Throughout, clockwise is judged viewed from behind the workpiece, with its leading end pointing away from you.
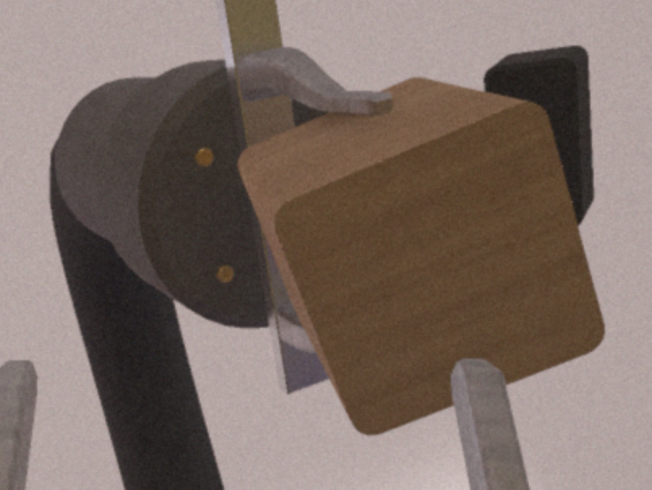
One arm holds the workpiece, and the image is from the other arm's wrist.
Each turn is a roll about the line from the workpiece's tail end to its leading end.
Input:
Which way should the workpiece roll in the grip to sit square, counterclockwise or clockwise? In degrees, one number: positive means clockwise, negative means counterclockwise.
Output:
-12
